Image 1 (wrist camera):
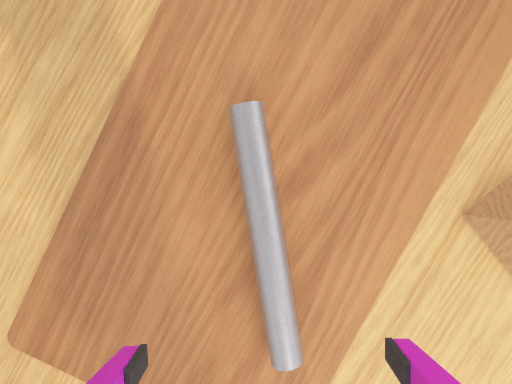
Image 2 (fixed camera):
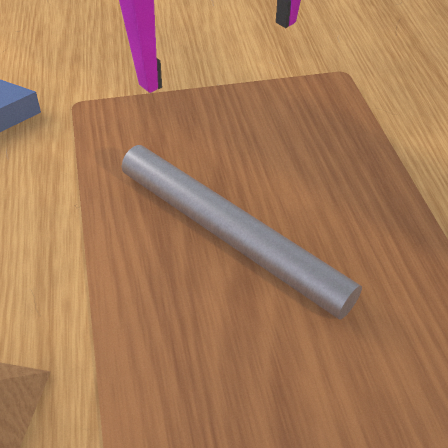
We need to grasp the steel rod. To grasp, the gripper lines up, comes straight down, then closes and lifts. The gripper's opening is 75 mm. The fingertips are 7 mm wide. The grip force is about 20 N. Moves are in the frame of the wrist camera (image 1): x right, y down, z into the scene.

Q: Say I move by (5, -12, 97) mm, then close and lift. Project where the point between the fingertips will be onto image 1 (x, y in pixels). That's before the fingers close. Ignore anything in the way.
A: (269, 256)

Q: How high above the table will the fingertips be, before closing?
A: 16 mm

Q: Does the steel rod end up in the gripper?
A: No
